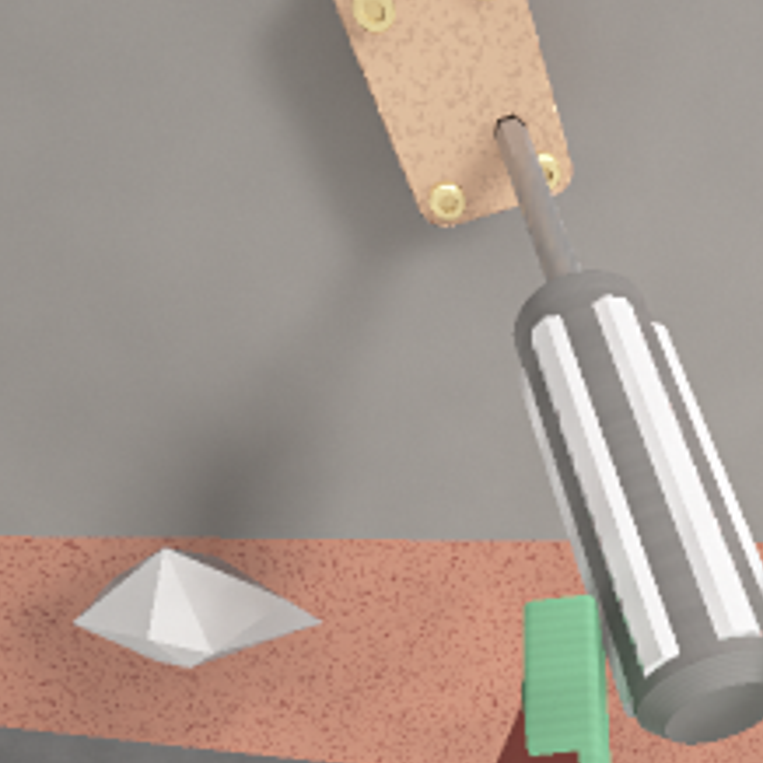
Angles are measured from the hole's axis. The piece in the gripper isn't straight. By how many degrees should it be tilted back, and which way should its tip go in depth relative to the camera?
9°, tip away from the camera
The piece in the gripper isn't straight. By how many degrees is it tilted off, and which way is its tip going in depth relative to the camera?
9°, tip toward the camera
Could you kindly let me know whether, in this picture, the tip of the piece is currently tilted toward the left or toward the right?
The tip is tilted toward the left.
